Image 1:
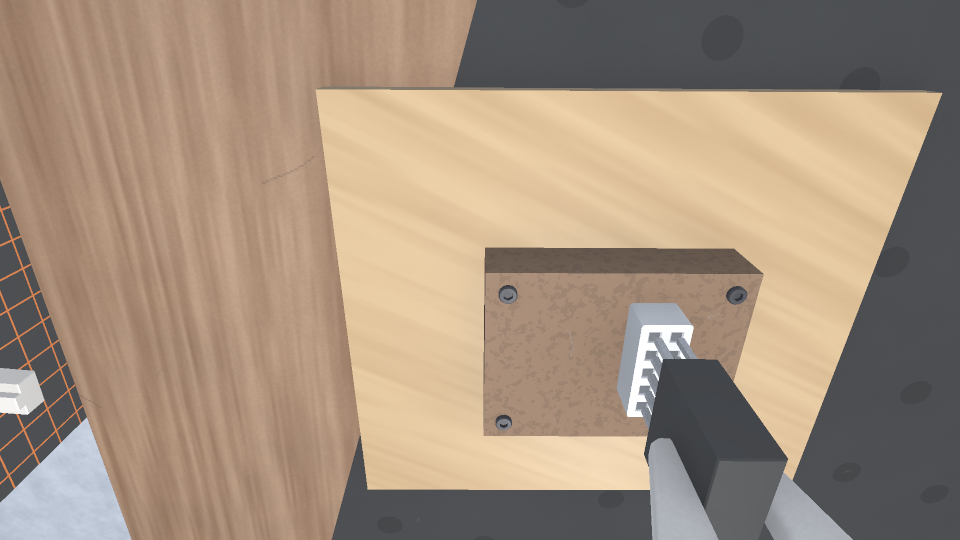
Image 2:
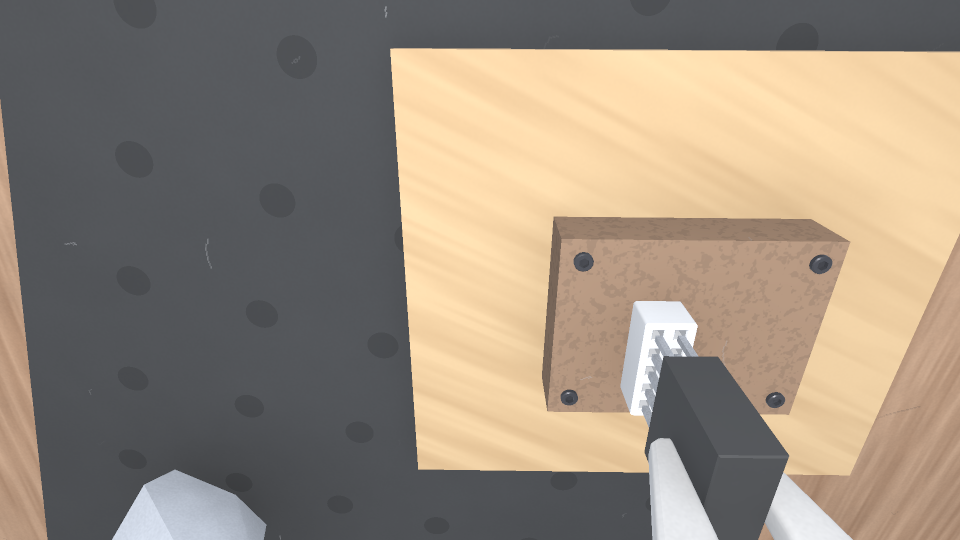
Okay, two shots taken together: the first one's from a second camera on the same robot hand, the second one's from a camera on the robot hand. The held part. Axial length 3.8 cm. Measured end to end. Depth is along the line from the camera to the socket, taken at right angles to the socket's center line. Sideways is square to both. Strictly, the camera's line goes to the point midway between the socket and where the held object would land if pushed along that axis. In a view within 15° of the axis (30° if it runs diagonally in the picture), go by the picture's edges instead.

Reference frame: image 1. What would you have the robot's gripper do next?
It's lined up and straight, so slide it straight in.

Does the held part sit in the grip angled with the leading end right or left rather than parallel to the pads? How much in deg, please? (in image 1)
0°
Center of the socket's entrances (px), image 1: [658, 373]
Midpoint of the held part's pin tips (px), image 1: [661, 376]
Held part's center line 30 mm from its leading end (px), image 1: [715, 479]
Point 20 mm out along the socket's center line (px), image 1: [690, 434]
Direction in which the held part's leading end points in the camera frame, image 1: [0.01, -0.43, 0.90]
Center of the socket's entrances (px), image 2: [662, 371]
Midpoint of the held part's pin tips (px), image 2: [662, 374]
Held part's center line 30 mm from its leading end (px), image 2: [715, 477]
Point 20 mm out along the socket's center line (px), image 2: [693, 432]
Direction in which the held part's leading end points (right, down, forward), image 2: [0.01, -0.43, 0.90]
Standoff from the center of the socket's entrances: 1 mm
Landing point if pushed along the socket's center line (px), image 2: [660, 371]
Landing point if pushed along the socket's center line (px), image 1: [660, 373]

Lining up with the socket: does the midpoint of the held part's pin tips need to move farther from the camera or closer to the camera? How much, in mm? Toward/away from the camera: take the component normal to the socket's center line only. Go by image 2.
0 mm
